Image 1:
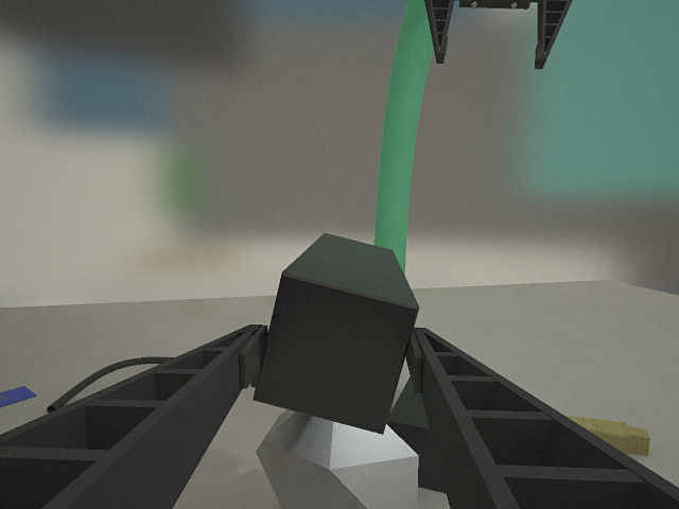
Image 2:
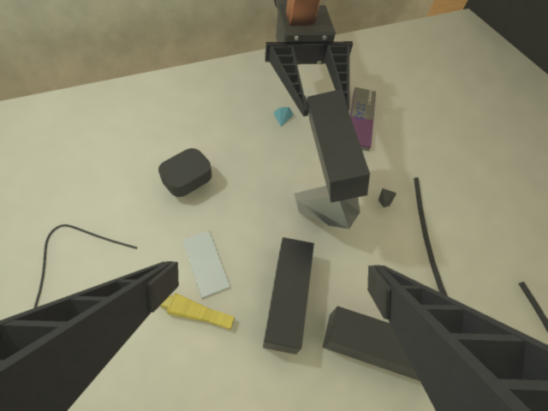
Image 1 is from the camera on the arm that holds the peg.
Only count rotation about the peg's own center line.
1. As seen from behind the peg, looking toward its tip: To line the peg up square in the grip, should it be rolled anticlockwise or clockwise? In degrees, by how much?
anticlockwise, 13.9°
